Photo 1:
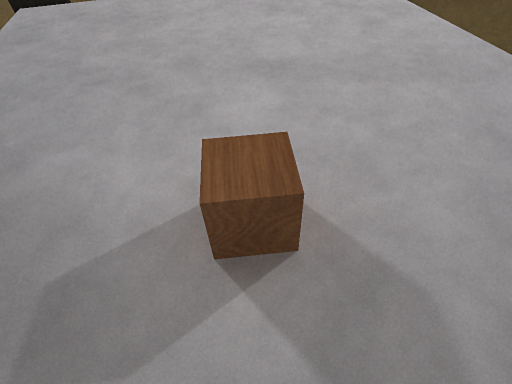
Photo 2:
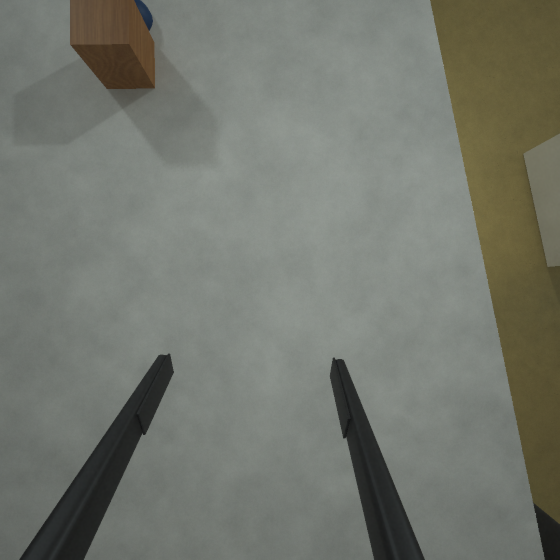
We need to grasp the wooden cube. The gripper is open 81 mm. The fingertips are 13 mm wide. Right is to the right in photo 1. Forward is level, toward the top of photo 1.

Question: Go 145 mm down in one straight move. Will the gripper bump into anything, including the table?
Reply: Yes
